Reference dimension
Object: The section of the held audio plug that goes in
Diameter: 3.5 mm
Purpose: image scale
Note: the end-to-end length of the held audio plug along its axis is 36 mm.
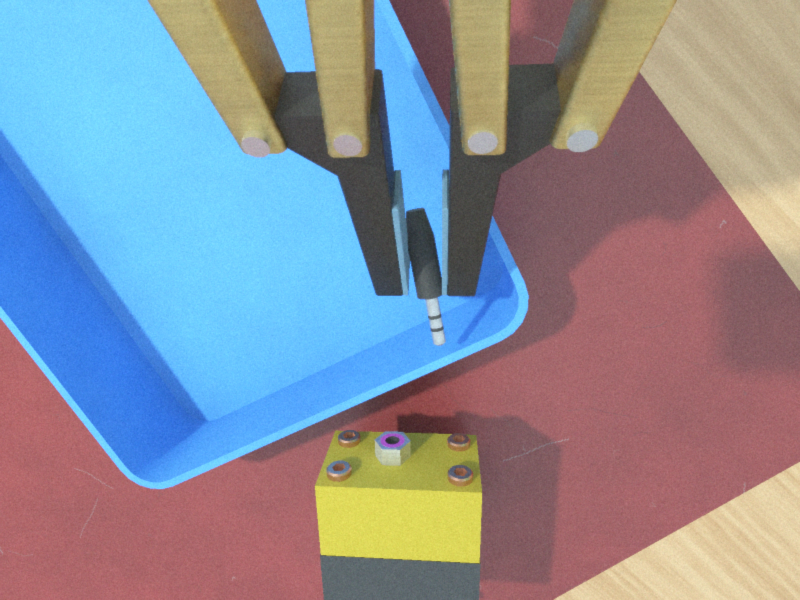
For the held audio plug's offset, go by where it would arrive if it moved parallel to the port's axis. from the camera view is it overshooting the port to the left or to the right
to the right

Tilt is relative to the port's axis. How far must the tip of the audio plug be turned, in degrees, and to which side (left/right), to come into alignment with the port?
10 degrees, left

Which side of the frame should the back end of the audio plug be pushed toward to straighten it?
Right
